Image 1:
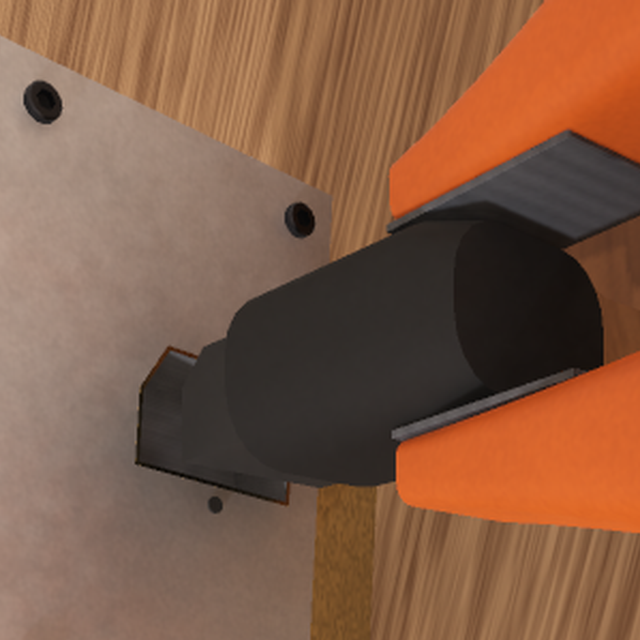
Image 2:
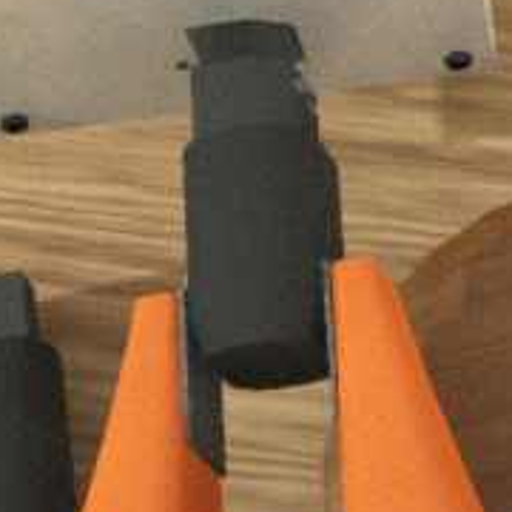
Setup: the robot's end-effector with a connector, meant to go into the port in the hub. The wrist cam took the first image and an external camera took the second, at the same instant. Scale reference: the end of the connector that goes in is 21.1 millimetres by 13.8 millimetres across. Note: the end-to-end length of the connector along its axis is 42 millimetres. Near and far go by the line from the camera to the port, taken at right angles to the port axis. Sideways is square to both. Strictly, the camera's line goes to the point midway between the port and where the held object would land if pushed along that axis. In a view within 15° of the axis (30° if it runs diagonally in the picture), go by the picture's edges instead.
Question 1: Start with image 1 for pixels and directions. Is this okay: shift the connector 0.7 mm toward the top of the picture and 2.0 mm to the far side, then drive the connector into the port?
No. That move goes the wrong way. Roll the connector 5° clockwise, as seen from its tail end. Shift the connector 0.7 mm toward the top of the picture and 2.0 mm to the near side. Then push it straight in.
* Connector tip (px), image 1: [252, 418]
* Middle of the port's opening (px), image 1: [218, 425]
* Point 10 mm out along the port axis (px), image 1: [268, 404]
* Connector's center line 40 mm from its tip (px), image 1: [513, 327]
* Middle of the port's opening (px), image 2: [250, 55]
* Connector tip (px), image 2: [257, 85]
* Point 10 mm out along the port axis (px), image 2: [254, 116]
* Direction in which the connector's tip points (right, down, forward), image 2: [-0.15, -0.88, 0.45]
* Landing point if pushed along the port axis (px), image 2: [256, 61]
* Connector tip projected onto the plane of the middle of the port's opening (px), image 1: [233, 426]
